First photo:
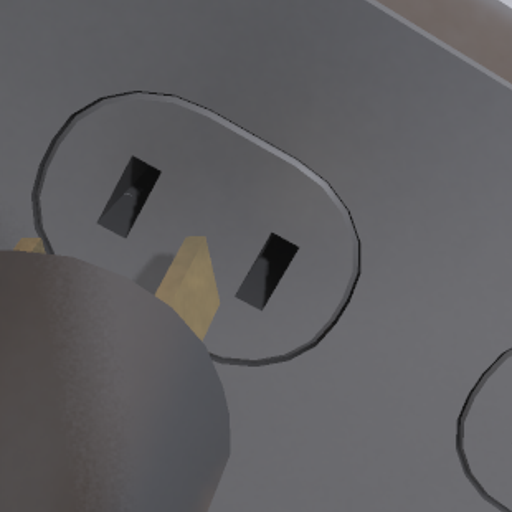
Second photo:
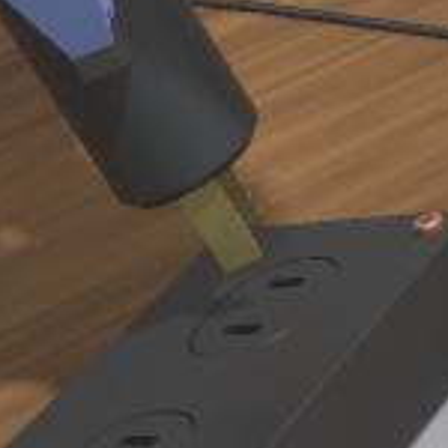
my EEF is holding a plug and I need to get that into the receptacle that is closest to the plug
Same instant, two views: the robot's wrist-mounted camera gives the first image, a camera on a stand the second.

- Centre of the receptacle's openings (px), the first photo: (198, 235)
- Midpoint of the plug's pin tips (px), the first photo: (124, 268)
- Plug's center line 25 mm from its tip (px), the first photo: (10, 461)
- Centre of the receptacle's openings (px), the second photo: (264, 305)
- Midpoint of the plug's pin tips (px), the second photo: (247, 247)
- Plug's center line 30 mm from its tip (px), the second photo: (150, 94)
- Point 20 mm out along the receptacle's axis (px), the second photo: (213, 199)
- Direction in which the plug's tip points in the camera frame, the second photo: [0.48, 0.83, 0.28]
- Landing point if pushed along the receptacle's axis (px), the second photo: (270, 294)
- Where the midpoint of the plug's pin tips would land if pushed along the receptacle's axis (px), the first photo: (160, 225)
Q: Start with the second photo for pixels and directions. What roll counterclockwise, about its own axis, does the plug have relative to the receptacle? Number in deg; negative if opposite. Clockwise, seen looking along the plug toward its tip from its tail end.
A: 33
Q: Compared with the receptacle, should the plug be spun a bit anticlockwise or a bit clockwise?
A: clockwise
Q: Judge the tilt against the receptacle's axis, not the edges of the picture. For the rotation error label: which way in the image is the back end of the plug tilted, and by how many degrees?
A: Left, 7°
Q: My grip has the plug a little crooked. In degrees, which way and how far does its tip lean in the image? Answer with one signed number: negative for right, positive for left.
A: -7°
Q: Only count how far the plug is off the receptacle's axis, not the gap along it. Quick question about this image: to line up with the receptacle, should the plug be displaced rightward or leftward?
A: It should be displaced leftward.
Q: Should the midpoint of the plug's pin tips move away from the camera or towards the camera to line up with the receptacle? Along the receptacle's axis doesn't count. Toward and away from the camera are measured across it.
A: Towards
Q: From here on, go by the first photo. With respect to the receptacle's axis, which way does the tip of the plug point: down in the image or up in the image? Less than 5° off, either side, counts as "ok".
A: Up
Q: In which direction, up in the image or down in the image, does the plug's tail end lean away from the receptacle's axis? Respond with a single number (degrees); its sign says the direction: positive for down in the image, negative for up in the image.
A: 7
